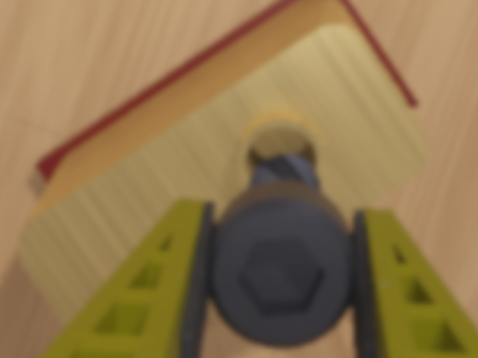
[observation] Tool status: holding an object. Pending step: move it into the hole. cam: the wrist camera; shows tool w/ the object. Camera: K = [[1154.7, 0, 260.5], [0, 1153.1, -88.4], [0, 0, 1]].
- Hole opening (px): (281, 162)
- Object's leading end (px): (285, 189)
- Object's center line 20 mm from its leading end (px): (283, 223)
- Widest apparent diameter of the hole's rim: 72 px
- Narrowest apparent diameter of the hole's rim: 70 px
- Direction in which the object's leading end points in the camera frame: [0.03, 0.00, 1.00]
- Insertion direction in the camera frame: [-0.01, -0.06, 1.00]
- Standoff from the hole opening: 15.4 mm
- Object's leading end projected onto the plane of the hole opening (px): (282, 162)
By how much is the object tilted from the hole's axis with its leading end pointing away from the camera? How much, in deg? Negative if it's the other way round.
4
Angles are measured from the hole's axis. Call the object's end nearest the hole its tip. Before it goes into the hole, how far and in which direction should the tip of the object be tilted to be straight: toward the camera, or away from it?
4° toward the camera
